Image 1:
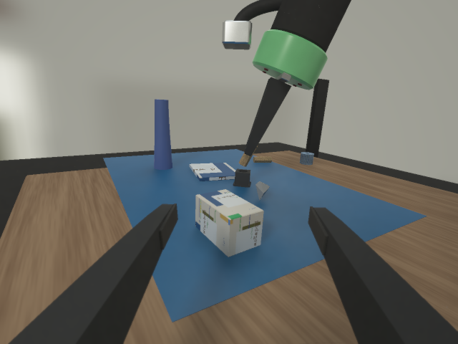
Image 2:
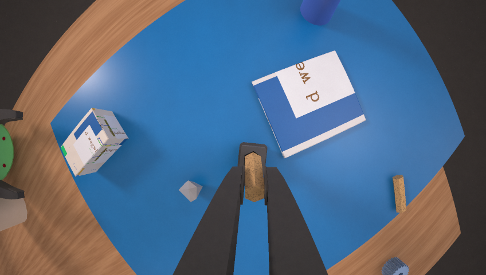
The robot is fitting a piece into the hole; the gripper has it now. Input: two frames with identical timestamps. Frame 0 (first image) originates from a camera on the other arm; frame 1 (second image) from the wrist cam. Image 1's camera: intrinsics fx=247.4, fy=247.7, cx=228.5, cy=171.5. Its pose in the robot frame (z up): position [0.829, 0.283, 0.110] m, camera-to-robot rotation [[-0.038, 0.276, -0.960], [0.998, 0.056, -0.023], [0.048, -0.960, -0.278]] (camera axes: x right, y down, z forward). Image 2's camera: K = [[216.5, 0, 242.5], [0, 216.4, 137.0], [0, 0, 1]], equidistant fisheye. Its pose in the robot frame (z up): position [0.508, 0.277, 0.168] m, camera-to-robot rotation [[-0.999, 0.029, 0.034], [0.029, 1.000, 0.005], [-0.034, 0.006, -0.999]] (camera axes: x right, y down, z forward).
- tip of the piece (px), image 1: [242, 164]
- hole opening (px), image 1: [243, 171]
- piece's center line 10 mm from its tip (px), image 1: [245, 158]
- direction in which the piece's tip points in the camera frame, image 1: [-0.46, 0.85, 0.25]
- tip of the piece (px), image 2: [252, 160]
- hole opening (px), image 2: [252, 160]
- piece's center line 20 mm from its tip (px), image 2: [253, 178]
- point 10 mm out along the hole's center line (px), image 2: [252, 162]
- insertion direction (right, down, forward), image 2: [0.03, -0.01, 1.00]
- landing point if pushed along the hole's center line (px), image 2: [252, 158]
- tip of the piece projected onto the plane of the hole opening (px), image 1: [241, 170]
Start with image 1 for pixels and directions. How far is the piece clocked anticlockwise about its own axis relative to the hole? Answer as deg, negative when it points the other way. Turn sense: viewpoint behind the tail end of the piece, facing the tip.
5
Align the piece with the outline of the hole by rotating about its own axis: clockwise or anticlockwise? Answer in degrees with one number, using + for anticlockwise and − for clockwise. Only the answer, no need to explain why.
-5
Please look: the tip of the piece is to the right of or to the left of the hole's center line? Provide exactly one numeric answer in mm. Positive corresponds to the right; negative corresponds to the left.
-1.5
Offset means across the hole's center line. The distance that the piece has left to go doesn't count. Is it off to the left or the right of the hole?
left
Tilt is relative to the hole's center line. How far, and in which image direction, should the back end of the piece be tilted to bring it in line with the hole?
25° to the left
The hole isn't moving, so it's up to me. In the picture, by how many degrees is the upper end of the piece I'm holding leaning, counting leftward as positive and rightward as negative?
-25°
